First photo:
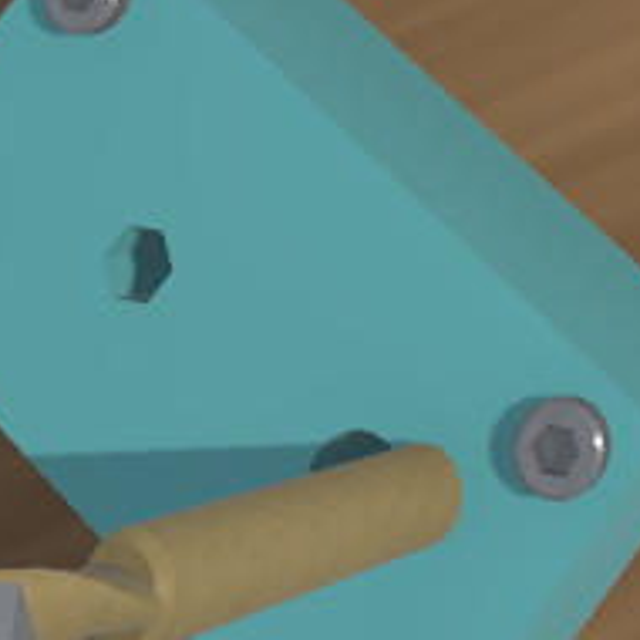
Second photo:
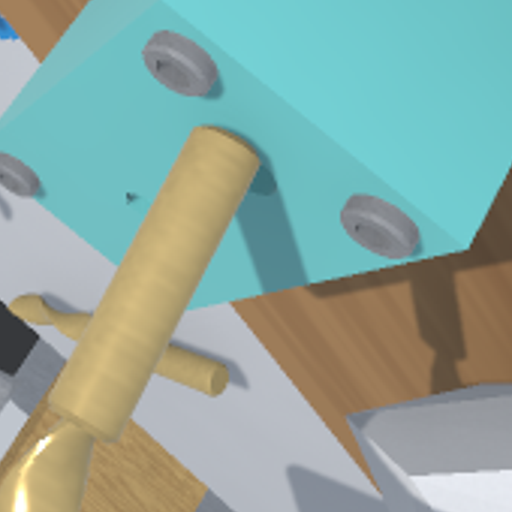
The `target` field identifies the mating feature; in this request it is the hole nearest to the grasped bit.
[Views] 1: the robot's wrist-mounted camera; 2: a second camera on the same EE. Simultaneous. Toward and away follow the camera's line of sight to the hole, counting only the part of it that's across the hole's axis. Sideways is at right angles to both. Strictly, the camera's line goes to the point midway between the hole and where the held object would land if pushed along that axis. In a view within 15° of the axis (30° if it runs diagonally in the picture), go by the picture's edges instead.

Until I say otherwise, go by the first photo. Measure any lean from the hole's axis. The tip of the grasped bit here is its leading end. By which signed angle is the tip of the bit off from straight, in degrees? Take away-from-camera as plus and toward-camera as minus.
-11°

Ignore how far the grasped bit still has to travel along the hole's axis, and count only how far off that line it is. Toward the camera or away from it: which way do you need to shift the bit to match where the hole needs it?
Away

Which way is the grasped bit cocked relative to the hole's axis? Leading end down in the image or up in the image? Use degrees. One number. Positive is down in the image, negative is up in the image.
+4

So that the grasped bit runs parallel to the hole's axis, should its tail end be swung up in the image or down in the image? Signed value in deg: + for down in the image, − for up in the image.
+4

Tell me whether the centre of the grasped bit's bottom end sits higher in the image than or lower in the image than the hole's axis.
lower

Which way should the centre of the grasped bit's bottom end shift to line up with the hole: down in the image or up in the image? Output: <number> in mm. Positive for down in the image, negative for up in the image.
-2.5
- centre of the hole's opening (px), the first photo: (354, 486)
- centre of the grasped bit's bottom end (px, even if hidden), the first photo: (427, 492)
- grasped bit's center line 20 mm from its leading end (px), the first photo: (229, 558)
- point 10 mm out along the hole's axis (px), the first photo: (284, 517)
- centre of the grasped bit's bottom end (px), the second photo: (229, 140)
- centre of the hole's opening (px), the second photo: (241, 169)
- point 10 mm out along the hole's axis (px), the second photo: (188, 251)
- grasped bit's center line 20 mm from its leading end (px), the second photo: (127, 334)
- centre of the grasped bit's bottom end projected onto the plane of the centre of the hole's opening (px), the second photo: (233, 134)
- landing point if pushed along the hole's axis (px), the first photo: (431, 490)
